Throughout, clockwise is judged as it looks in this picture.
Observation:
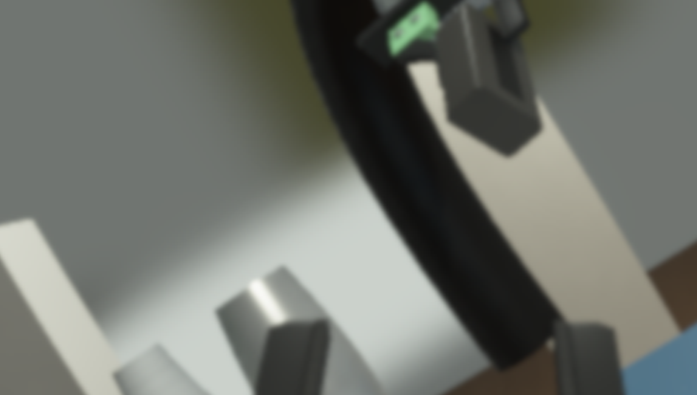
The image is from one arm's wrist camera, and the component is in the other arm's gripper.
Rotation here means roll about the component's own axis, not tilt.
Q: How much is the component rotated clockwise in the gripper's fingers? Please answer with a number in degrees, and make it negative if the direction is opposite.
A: -8
